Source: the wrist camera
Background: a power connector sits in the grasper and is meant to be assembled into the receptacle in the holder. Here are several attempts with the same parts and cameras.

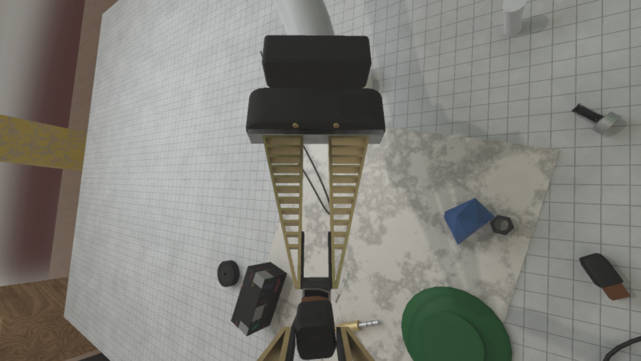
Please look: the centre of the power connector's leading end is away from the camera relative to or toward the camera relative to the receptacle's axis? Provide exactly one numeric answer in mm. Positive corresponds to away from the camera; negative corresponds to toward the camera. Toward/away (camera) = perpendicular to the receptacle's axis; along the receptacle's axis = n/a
-1.8
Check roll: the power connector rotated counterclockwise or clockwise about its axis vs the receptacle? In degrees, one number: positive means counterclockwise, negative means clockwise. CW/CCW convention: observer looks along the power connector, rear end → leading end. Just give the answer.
5.3

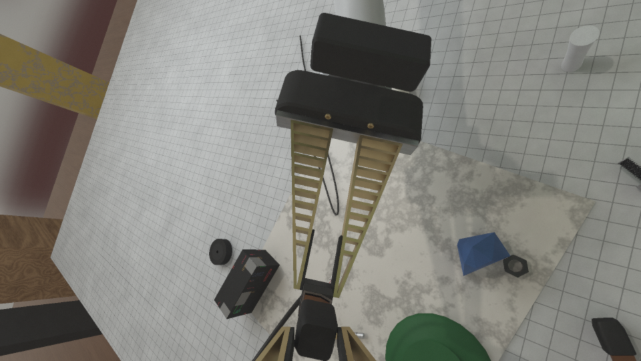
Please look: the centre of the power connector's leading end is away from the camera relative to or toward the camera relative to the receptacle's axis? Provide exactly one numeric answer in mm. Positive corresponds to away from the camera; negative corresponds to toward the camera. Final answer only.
0.0
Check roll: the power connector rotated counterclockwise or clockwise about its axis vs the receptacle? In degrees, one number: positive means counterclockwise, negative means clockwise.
0.0

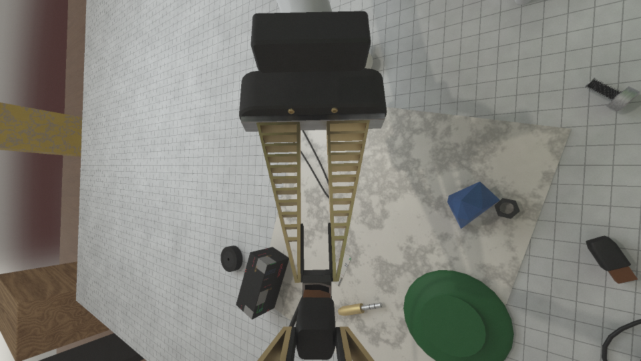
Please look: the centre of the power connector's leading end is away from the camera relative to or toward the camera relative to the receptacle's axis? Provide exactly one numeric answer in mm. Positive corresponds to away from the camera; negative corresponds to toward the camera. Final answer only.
-2.1
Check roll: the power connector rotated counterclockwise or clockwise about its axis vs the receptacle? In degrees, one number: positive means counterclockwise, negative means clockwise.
-1.4

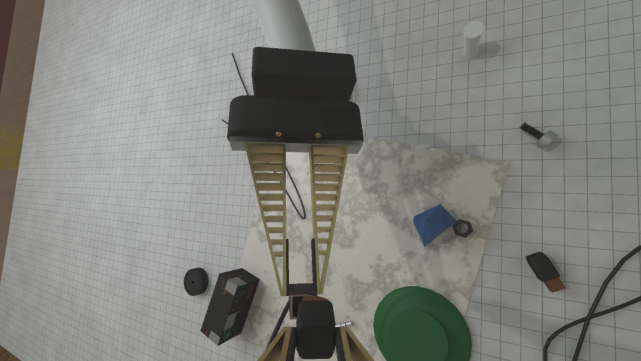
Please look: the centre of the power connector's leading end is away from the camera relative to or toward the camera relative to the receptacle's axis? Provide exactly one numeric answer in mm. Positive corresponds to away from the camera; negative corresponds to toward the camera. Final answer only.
-5.6
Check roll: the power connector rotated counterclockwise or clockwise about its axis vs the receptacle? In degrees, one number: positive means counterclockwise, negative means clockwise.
0.0
